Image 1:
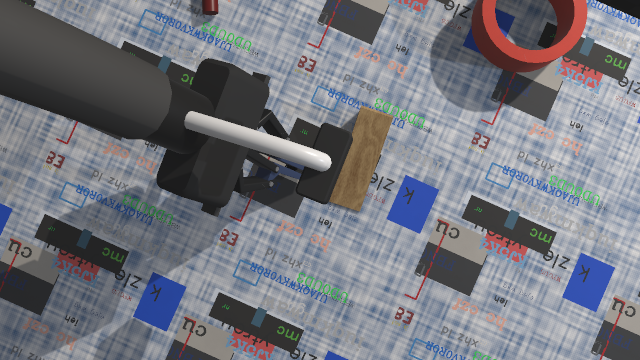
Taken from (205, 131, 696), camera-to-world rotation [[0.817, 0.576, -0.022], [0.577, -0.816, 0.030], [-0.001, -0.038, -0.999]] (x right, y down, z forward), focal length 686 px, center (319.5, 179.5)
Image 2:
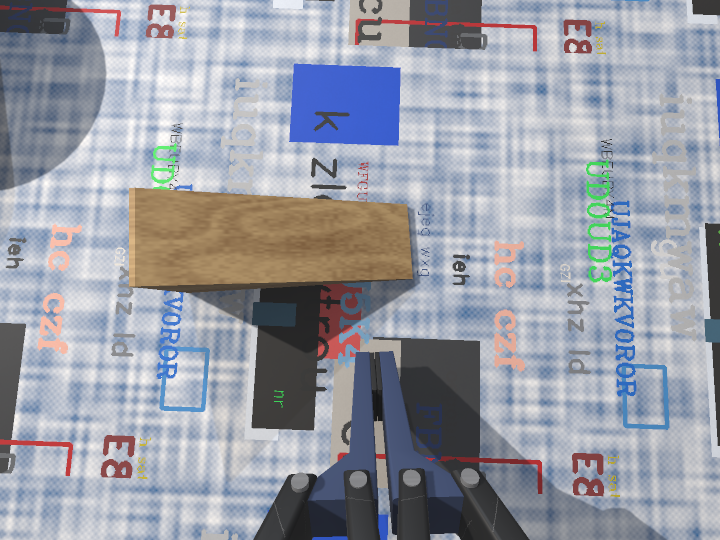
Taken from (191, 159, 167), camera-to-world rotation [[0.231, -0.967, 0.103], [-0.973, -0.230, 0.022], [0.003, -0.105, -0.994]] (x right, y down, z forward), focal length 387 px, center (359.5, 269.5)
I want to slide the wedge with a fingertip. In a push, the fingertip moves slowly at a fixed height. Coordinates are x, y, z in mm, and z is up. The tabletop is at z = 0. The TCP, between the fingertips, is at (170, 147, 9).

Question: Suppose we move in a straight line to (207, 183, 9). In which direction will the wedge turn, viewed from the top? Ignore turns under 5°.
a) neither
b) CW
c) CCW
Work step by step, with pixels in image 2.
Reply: The push goes from (374, 367) to (310, 258).
In image 2, it goes mostly up.
The center of mass is at (257, 245). Projected to the push's height, it's at (261, 247).
The push's line passes right of the center of mass.
Pushing up, right of the center of mass, turns it counterclockwise.
Answer: c
